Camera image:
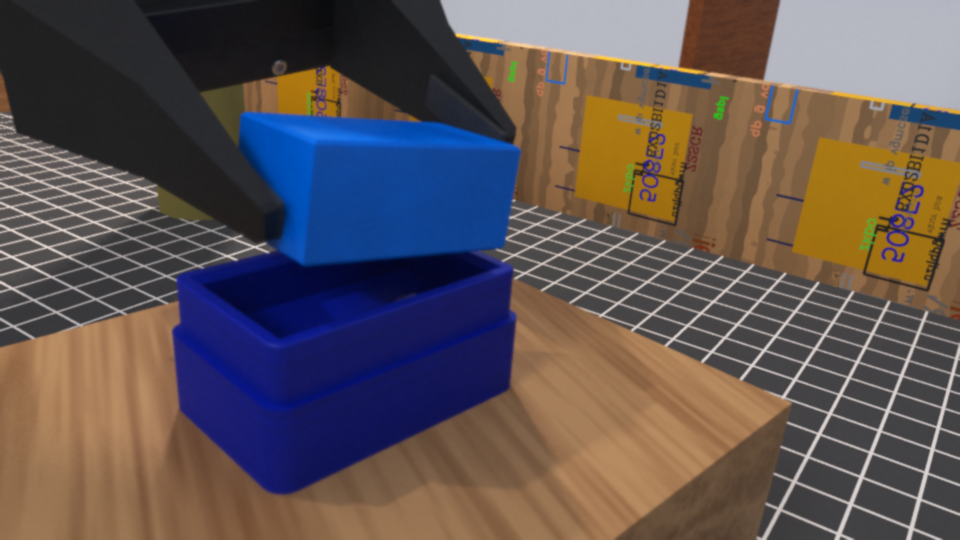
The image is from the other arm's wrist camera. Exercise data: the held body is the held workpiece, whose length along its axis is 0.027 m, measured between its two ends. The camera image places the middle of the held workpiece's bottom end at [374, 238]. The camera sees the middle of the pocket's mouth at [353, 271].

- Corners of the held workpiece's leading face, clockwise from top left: [238, 226], [426, 217], [499, 249], [304, 266]
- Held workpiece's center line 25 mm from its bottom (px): [387, 136]
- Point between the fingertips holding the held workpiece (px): [402, 183]
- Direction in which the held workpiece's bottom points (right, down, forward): [-0.16, 0.94, 0.29]
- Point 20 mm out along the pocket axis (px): [354, 194]
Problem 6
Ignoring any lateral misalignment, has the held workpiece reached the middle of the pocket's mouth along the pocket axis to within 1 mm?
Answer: No
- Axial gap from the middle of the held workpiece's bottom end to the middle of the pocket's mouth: 9 mm
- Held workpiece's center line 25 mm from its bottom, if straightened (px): [376, 137]
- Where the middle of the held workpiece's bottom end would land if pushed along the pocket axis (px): [374, 271]
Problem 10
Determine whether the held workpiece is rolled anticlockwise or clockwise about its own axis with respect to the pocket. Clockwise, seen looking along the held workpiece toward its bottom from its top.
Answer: Clockwise
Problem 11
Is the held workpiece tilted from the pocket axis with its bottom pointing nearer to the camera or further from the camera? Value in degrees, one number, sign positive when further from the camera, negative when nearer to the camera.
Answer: -5.1
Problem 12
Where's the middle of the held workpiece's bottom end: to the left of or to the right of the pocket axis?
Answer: Right
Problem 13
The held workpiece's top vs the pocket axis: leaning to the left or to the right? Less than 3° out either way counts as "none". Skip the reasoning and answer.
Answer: Right
